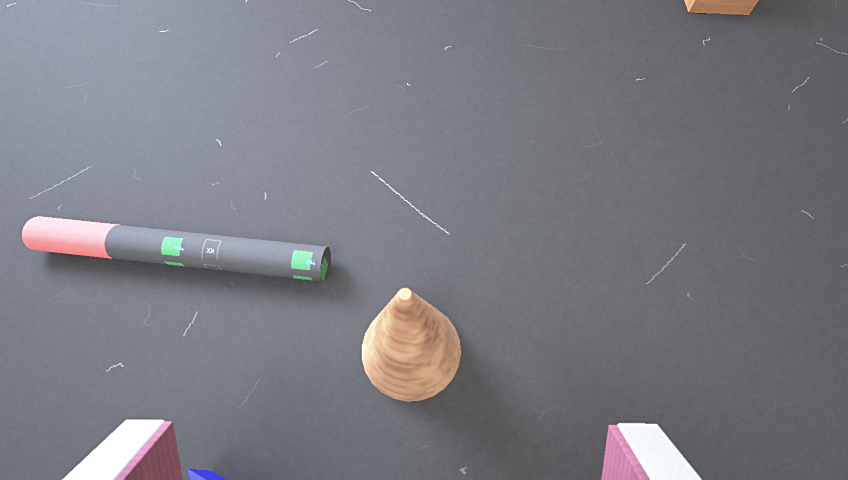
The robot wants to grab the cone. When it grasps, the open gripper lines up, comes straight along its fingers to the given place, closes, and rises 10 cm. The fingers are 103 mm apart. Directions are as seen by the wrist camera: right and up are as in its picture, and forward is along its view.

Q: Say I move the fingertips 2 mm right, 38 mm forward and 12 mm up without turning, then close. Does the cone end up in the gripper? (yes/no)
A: no

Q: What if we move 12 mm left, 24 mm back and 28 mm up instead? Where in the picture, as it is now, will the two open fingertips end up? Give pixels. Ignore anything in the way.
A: [50, 374] and [593, 378]

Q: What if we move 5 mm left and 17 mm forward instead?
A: [196, 427] and [560, 430]
